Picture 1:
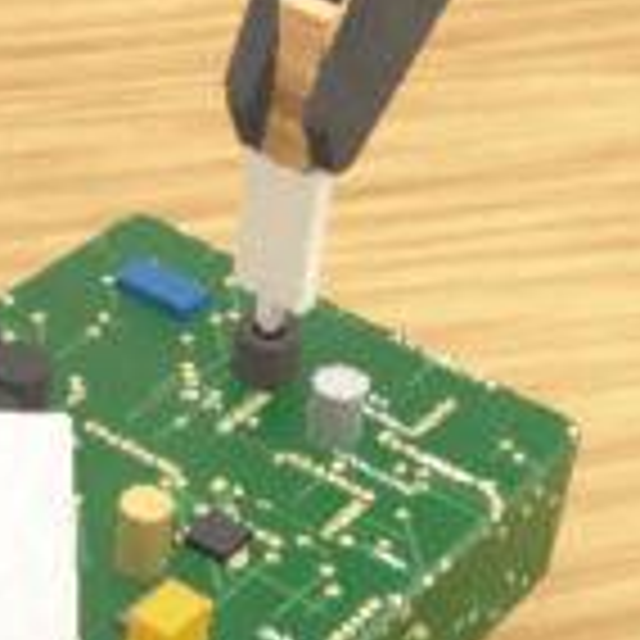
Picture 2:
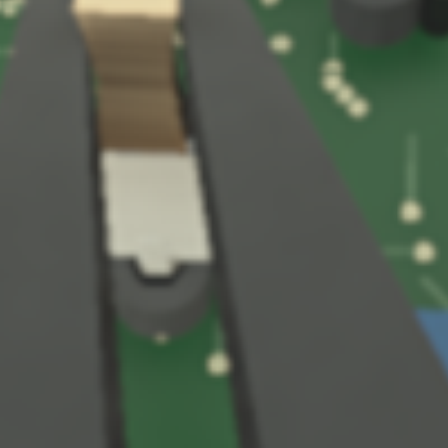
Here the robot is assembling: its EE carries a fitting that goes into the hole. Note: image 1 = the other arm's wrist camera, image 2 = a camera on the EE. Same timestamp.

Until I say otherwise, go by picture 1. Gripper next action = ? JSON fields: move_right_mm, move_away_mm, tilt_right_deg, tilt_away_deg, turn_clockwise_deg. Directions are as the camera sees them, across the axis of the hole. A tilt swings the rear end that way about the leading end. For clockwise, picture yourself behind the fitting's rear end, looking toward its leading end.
{"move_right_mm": 0.1, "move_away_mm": -0.2, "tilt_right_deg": 0, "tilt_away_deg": 0, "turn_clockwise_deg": 0}
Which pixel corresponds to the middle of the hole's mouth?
[269, 329]
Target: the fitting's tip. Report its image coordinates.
[268, 327]
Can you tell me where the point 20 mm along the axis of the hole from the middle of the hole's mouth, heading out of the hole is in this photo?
[290, 175]
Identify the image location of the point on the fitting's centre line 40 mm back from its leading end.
[310, 4]
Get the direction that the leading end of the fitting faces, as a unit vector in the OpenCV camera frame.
[-0.10, 0.80, 0.59]
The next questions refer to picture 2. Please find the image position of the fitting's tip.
[160, 262]
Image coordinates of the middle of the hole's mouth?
[158, 261]
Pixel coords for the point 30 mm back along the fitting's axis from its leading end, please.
[137, 72]
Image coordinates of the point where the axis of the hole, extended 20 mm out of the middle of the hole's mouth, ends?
[142, 144]
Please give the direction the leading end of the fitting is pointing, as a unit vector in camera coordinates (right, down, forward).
[0.04, 0.58, 0.81]
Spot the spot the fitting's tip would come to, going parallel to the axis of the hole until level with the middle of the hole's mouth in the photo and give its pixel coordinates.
[160, 263]
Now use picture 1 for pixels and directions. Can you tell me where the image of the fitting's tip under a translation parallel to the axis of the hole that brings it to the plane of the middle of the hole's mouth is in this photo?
[268, 328]
